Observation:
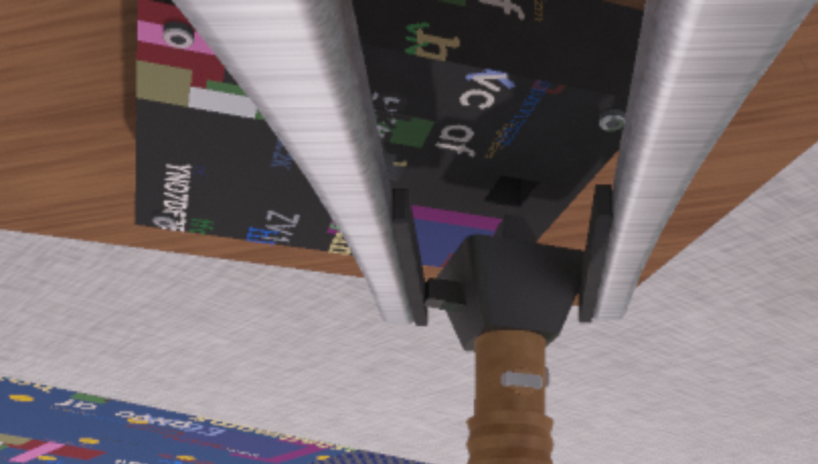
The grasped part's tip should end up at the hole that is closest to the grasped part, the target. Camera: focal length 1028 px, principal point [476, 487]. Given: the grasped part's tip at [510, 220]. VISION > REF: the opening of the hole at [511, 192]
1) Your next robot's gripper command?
It's lined up and straight, so push it straight in.
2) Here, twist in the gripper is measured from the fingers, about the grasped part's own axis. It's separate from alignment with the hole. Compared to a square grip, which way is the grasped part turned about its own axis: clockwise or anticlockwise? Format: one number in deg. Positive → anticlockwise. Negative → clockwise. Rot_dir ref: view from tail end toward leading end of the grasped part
-20
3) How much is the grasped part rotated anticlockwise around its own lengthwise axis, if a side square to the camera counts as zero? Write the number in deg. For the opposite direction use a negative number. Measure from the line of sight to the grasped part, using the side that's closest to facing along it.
-20
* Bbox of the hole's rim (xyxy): [483, 176, 539, 207]
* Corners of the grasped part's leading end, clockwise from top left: [506, 214], [523, 216], [514, 227], [498, 224]
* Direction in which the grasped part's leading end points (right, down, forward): [0.01, -0.98, 0.20]
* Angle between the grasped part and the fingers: 92°
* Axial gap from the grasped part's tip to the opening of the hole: 5.7 mm
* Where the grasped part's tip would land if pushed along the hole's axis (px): [510, 192]
